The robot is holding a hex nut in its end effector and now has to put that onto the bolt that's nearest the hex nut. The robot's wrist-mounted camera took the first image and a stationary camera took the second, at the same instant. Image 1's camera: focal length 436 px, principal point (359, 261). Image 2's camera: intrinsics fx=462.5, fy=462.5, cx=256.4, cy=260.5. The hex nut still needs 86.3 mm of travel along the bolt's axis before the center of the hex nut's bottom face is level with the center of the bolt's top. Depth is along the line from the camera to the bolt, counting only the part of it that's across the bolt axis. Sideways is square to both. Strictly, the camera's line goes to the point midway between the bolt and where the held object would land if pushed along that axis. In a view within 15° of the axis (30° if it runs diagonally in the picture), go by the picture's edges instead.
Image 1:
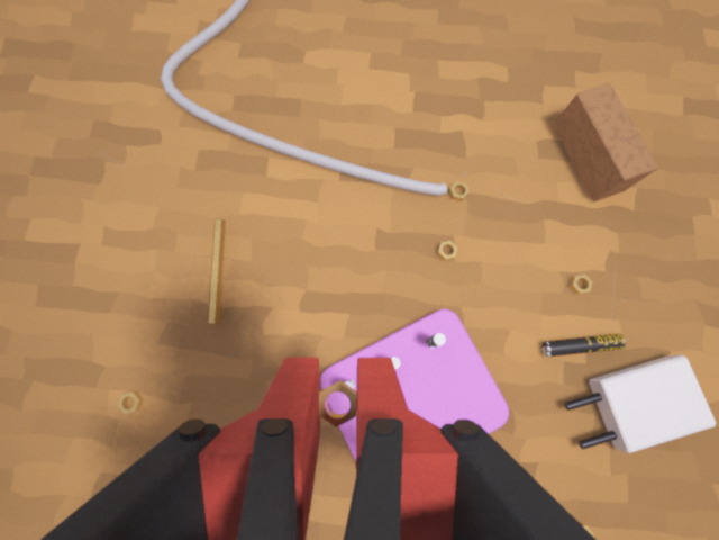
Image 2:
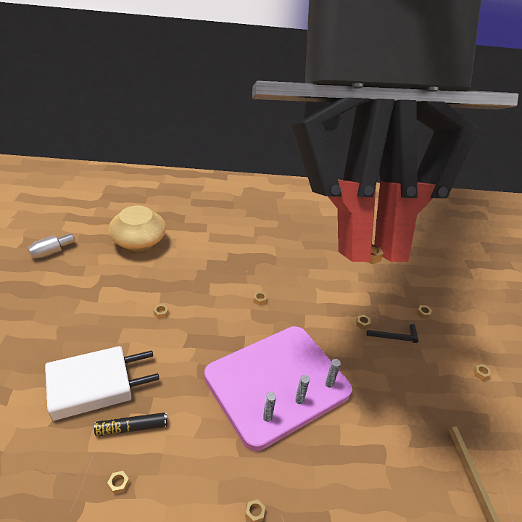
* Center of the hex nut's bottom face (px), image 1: (339, 401)
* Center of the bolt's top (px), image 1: (347, 387)
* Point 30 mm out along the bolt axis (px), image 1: (345, 390)
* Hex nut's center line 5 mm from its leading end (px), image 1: (337, 404)
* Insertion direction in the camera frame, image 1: [0.00, 0.24, 0.97]
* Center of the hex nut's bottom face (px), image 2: (369, 258)
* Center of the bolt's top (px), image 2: (336, 362)
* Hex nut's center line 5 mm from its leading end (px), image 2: (372, 249)
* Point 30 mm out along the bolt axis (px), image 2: (346, 331)
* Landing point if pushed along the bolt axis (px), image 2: (336, 362)
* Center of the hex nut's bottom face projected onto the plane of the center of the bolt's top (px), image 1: (347, 388)
